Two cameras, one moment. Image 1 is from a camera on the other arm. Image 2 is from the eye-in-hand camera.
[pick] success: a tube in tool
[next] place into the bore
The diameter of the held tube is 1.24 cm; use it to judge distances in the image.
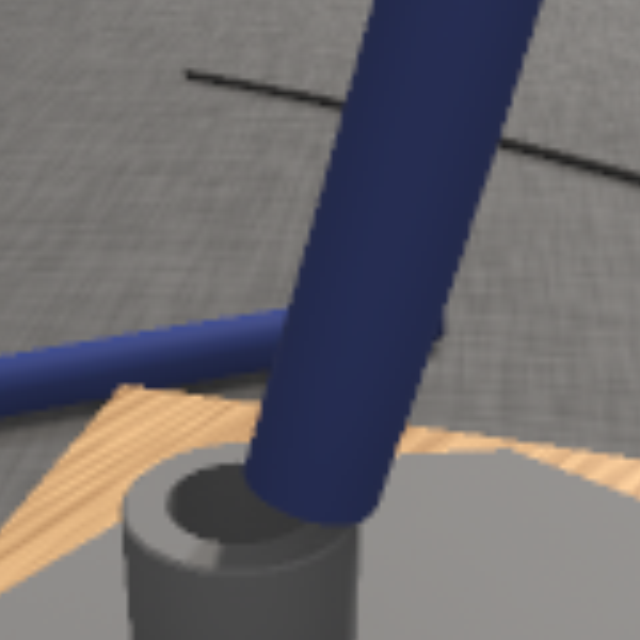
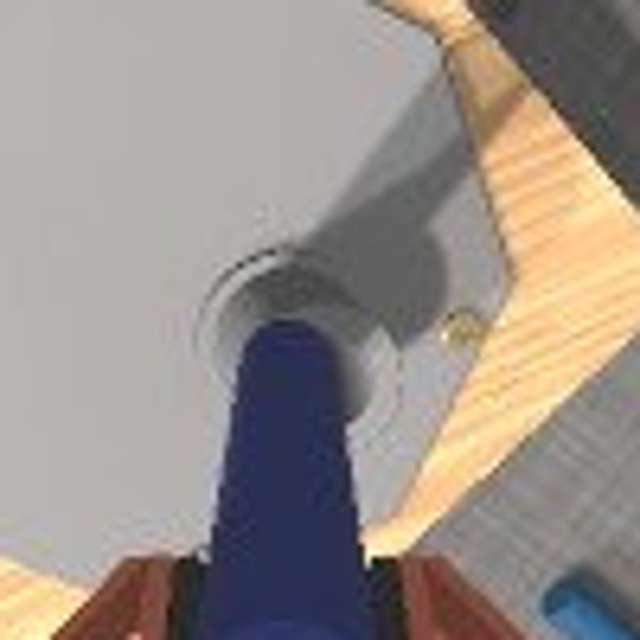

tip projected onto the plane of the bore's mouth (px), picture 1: [311, 500]
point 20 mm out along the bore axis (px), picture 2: [366, 434]
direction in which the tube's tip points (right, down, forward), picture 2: [0.01, 0.01, 1.00]
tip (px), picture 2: [287, 367]
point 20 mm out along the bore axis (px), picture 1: [235, 294]
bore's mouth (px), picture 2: [325, 384]
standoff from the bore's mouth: 1.7 mm
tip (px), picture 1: [311, 484]
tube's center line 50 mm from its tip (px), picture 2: [287, 453]
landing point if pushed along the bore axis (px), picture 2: [284, 363]
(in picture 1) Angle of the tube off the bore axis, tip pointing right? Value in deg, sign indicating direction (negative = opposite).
-14.8
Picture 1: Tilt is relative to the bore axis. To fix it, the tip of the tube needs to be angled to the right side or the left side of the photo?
It needs to be angled to the right side.
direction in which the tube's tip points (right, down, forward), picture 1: [-0.21, 0.83, 0.52]
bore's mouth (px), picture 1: [240, 501]
